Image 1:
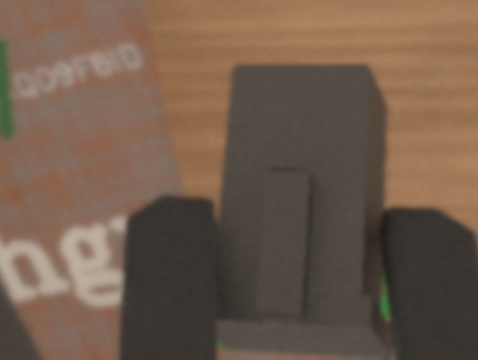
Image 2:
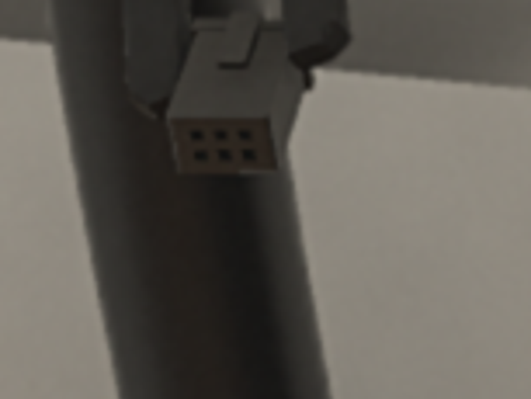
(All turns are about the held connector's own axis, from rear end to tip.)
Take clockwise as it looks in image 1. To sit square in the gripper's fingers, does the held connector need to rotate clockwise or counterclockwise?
clockwise
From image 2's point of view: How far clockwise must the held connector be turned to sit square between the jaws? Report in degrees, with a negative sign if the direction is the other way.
-19
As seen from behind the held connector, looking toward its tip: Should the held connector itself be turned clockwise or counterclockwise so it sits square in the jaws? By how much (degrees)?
clockwise, 19°
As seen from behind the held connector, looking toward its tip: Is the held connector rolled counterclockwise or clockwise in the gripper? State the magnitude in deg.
counterclockwise, 19°
